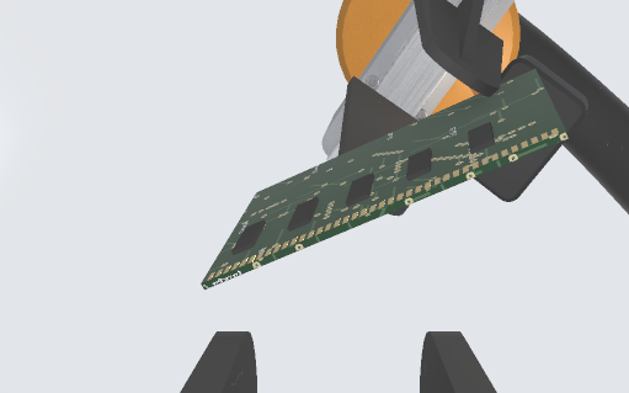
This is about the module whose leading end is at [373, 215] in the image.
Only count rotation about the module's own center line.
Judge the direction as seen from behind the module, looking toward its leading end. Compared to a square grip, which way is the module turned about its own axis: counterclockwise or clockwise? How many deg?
30° counterclockwise

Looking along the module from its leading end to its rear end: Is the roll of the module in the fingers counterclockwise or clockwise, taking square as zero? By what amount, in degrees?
30° clockwise
